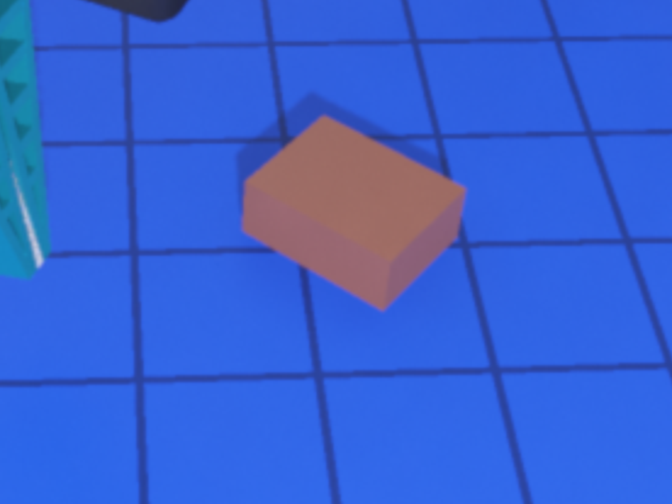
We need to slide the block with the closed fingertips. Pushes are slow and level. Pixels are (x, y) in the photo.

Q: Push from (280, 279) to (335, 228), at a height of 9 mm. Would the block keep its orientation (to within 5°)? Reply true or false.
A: true
